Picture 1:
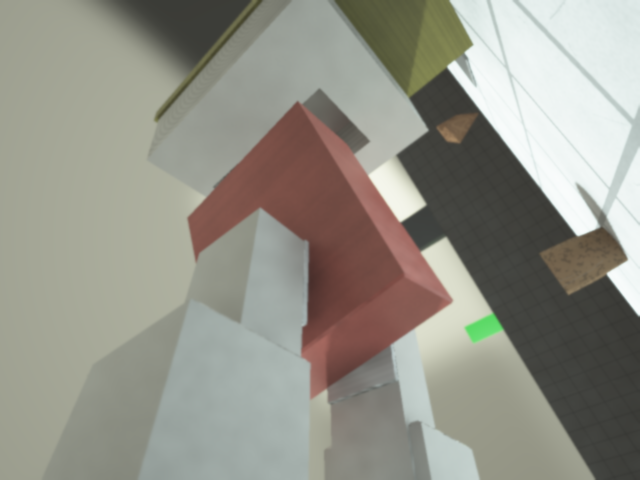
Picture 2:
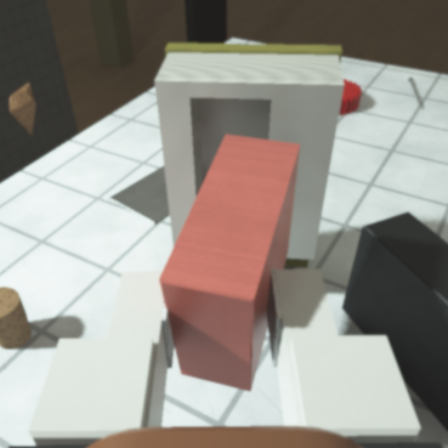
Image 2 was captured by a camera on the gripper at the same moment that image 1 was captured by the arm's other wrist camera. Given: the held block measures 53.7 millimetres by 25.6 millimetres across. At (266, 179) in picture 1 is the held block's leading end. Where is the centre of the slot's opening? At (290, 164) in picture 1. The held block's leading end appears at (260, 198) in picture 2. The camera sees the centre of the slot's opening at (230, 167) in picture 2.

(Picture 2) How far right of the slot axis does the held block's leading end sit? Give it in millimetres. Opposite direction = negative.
+13.4
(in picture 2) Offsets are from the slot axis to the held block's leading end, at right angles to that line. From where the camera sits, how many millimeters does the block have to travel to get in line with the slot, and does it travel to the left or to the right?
13.4 mm, to the left
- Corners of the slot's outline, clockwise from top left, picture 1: (212, 187), (319, 87), (370, 141), (267, 222)
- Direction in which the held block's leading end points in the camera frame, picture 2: [0.28, -0.77, 0.57]
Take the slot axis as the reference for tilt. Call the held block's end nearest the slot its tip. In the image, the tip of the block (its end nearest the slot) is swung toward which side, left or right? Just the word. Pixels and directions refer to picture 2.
right
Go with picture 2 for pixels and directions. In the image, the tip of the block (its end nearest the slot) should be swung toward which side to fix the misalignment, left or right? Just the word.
left
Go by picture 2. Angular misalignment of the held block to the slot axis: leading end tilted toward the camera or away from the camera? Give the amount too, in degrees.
8° toward
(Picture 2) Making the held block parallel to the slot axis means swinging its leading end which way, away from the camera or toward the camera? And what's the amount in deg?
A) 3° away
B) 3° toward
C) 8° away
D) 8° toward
C
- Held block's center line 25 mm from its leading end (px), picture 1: (288, 231)
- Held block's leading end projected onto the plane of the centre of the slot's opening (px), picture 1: (264, 144)
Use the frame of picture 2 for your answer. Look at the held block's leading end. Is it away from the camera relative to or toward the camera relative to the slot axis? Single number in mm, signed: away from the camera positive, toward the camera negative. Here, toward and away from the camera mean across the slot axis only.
-1.4
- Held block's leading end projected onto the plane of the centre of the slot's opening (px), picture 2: (262, 168)
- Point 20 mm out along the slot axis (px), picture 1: (294, 197)
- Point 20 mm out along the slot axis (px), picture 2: (225, 195)
